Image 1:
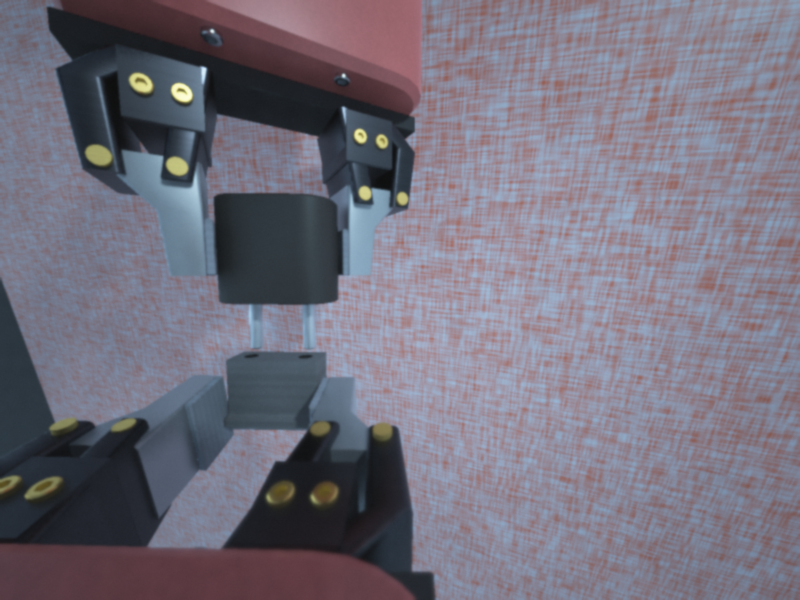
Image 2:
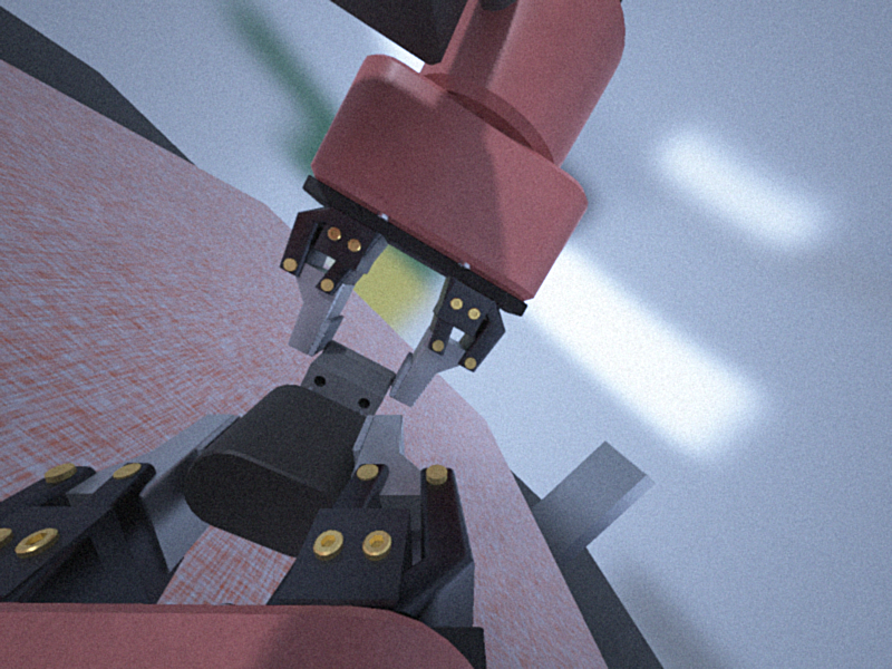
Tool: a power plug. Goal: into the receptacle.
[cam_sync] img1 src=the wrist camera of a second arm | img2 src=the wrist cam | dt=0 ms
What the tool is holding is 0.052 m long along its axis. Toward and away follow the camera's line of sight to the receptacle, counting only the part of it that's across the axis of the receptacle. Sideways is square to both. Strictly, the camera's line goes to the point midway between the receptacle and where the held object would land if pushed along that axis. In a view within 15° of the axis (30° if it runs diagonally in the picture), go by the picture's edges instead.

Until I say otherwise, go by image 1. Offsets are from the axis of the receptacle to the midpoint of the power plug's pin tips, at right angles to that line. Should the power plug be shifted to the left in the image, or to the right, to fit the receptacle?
It should be shifted to the left.
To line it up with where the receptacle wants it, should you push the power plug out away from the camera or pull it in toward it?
Pull in
